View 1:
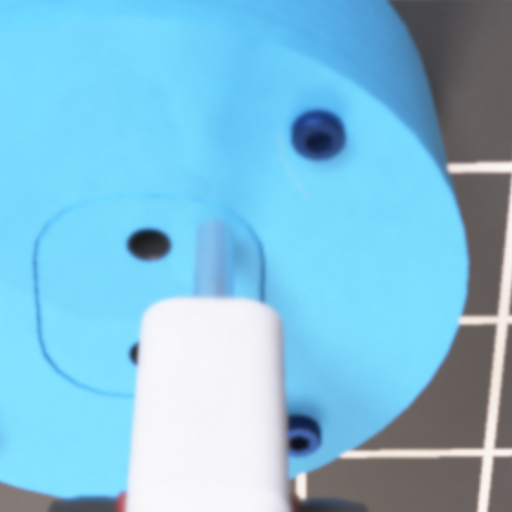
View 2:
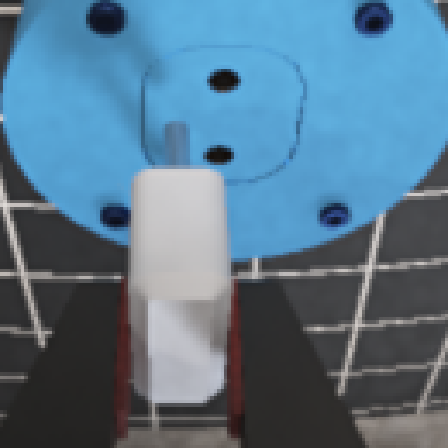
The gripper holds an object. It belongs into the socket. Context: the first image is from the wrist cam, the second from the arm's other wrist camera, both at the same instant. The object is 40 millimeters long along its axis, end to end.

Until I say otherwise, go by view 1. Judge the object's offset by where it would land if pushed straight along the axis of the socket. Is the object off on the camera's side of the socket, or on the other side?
the camera's side
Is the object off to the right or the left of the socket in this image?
The right
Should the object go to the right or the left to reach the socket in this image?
The left
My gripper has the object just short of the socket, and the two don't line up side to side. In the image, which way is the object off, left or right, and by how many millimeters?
Right, 8 mm
